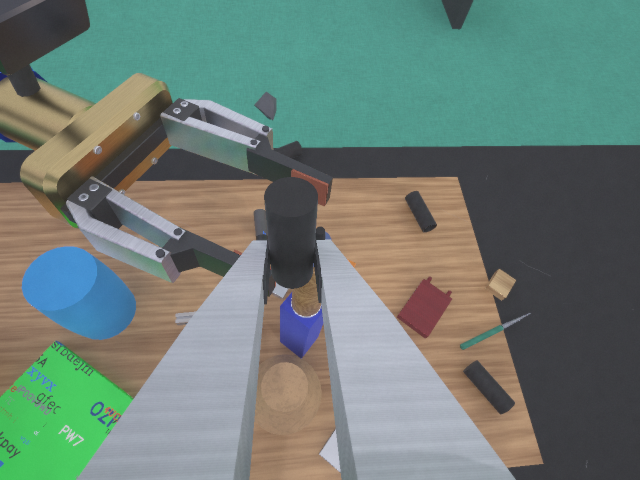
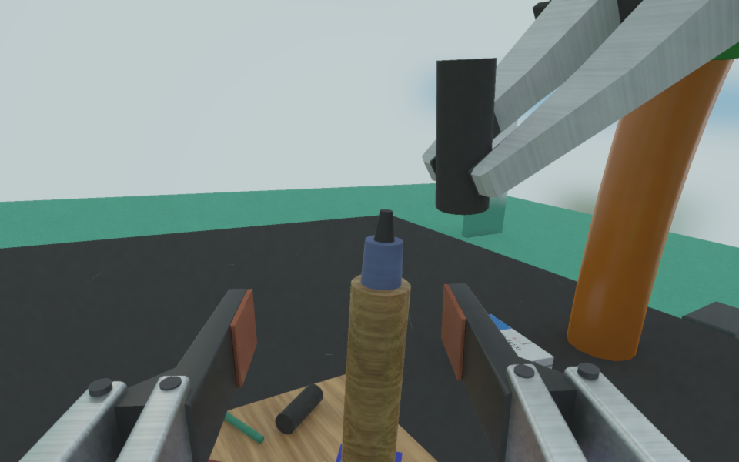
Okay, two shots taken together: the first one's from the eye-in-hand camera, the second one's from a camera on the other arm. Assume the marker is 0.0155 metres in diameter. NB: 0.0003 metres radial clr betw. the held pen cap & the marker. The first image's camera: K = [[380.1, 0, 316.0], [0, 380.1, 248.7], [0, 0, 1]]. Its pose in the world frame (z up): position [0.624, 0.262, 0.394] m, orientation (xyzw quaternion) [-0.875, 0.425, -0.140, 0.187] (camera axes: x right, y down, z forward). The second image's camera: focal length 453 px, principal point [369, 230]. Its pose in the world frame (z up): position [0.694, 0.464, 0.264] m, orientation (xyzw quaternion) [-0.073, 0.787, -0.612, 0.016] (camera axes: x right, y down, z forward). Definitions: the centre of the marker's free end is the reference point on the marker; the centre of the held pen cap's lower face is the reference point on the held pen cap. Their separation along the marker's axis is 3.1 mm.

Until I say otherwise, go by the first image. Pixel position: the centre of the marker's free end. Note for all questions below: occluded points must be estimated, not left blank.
[320, 230]
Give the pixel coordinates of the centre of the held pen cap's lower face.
[292, 270]
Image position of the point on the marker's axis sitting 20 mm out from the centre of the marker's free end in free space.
[324, 208]
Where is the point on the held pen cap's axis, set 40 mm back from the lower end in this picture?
[291, 214]
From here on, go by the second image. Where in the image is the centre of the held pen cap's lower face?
[461, 206]
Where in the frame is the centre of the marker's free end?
[386, 210]
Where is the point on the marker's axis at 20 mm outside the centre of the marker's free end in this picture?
[390, 154]
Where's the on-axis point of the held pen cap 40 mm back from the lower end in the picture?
[465, 90]
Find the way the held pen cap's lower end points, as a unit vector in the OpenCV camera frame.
[0.04, 0.93, 0.35]
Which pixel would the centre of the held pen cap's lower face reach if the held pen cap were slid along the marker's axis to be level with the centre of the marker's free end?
[460, 215]
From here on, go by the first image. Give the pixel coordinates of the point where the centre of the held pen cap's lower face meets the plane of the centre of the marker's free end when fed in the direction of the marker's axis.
[292, 273]
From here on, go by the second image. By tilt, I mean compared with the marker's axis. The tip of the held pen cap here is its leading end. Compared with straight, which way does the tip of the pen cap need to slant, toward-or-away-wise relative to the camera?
Toward the camera
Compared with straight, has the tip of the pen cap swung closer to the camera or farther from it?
farther
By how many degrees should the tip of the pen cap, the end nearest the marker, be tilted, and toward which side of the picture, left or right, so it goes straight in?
5° to the left
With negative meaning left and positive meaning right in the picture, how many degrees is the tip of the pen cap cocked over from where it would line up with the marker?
5°
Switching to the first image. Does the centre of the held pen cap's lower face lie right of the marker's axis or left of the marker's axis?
left
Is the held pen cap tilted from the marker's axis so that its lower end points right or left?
right
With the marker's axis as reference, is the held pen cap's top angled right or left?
left
